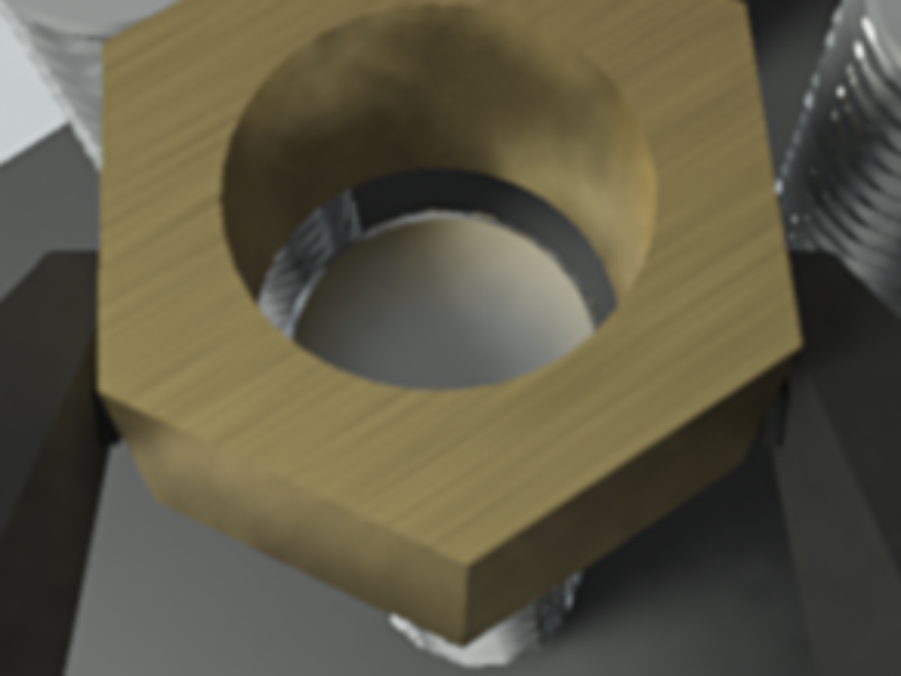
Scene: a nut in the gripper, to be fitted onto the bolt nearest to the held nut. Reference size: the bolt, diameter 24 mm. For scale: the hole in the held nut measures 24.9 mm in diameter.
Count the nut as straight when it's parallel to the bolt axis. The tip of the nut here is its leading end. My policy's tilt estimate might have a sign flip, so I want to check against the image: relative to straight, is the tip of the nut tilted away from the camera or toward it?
The tip is tilted toward the camera.
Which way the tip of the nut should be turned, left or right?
It should be turned to the right.
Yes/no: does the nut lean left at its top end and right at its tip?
no
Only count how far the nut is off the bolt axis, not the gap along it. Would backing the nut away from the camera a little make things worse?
Yes
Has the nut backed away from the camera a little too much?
Yes
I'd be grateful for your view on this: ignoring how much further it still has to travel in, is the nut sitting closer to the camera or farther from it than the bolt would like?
farther
